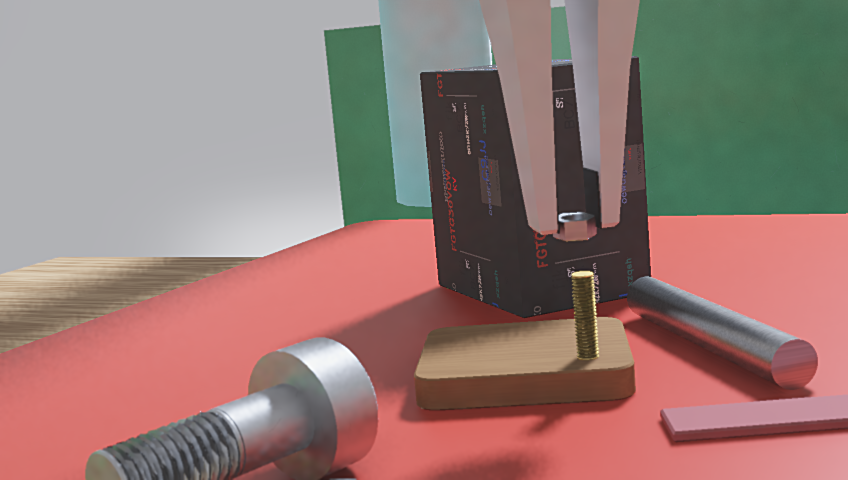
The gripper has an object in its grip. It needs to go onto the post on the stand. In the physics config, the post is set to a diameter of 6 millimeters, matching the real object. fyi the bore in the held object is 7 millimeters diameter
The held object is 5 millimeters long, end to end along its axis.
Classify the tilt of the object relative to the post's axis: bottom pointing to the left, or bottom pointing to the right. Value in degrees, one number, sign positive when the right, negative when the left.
-1
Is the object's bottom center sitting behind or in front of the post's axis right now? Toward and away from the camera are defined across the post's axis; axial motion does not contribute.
in front
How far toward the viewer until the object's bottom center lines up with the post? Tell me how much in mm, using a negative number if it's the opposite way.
-4.7
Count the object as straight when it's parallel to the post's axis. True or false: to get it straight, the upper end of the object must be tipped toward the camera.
False
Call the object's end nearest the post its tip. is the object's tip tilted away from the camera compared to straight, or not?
yes
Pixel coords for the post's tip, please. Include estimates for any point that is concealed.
[582, 273]
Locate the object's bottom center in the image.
[575, 236]
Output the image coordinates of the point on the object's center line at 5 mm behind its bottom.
[574, 217]
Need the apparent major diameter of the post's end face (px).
22 px
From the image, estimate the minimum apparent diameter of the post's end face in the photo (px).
5 px
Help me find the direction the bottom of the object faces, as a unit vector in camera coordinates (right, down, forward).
[0.08, 0.97, 0.24]
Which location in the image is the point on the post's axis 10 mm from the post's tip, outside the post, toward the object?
[579, 236]
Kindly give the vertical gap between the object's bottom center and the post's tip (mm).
10.9 mm
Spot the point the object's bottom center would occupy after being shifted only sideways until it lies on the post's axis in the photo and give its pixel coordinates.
[579, 232]
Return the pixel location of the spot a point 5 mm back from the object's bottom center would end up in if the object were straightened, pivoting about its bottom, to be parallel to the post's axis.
[573, 217]
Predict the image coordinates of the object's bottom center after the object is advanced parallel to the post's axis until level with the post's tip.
[577, 277]
